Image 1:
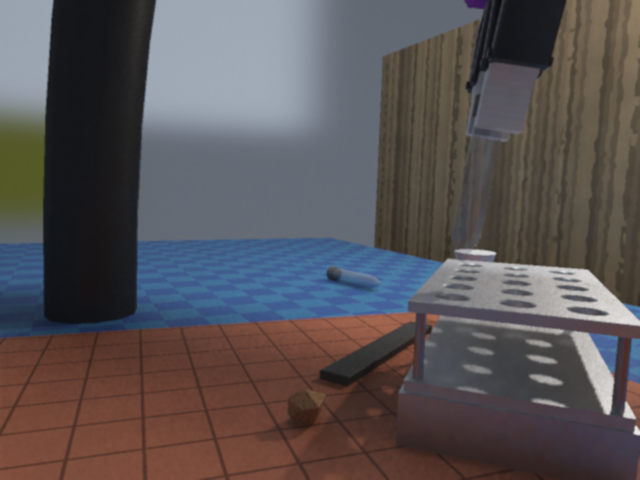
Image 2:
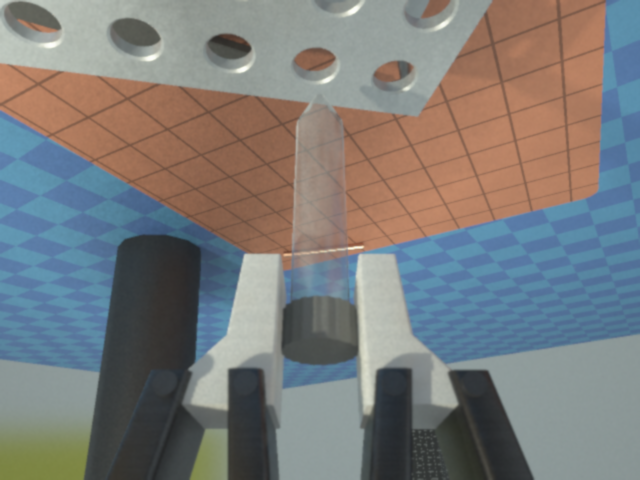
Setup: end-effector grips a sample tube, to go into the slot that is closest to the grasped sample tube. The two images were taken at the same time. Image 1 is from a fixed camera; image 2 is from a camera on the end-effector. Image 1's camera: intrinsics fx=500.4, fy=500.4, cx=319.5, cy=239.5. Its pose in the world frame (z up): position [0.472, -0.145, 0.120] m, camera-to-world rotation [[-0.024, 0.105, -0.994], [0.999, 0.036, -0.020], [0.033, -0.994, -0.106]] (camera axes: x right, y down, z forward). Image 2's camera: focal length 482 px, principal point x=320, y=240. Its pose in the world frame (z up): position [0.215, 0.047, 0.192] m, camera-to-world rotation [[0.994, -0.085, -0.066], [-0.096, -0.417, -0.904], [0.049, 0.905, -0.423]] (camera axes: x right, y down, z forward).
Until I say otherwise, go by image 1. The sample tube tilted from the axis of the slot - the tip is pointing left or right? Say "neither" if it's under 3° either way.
Left
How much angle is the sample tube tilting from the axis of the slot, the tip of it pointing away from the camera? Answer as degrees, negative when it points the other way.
-4
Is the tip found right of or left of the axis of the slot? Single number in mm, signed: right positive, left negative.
+0.4
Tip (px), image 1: x=460, y=260
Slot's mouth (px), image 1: x=458, y=286
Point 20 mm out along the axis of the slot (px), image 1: x=460, y=249
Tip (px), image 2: x=319, y=98
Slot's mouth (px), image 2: x=315, y=66
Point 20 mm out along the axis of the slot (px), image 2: x=318, y=113
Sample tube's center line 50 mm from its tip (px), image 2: x=319, y=224
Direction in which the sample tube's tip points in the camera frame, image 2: [0.00, -0.84, 0.55]
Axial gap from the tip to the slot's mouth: 14.0 mm
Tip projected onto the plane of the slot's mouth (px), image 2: x=317, y=66
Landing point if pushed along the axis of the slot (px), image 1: x=459, y=286
